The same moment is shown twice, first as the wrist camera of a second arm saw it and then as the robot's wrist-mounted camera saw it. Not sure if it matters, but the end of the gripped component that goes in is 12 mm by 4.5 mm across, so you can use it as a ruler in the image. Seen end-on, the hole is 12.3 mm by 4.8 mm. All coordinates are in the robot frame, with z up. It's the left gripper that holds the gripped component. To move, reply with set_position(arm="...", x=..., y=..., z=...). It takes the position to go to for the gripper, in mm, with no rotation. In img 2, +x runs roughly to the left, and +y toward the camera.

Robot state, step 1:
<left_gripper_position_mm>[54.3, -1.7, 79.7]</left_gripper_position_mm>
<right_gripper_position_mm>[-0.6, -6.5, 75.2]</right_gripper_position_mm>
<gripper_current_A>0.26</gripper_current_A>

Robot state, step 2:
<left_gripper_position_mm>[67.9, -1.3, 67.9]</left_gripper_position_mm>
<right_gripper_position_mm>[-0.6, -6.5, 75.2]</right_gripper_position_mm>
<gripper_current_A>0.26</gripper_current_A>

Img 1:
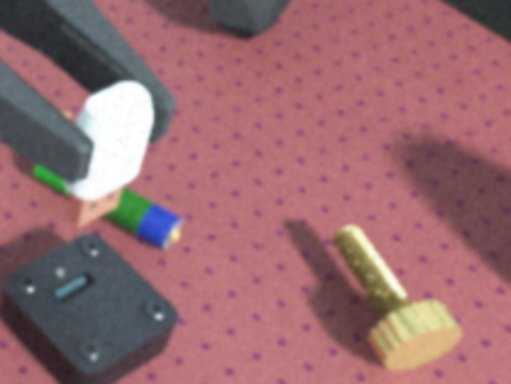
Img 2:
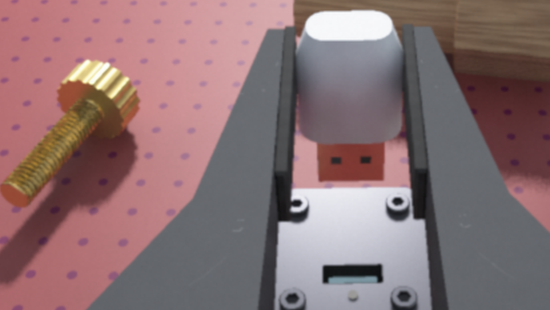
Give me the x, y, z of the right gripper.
[-0.6, -6.5, 75.2]

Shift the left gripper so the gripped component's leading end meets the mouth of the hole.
set_position(arm="left", x=67.9, y=-1.3, z=38.8)
